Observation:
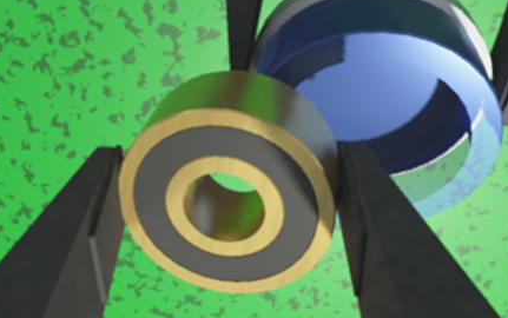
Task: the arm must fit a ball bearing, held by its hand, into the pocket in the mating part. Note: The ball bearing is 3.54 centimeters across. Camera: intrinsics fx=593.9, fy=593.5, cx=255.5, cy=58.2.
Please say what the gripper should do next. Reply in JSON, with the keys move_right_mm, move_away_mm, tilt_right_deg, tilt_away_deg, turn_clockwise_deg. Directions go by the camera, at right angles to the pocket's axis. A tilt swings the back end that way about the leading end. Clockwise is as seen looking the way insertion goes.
{"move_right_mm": 23.5, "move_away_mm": -1.4, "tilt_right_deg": 3, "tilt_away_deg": 9, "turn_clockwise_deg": 0}
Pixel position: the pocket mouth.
[370, 140]
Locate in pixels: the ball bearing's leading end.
[239, 160]
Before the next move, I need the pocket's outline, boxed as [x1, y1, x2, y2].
[274, 59, 472, 209]
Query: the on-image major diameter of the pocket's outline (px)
198 px
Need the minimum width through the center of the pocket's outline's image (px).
150 px
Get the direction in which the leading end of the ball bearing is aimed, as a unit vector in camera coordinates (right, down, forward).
[0.16, -0.39, 0.91]
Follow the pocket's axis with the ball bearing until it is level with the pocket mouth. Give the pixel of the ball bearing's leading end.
[244, 138]
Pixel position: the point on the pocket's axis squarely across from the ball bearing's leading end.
[372, 163]
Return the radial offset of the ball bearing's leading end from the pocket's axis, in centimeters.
2.35 cm
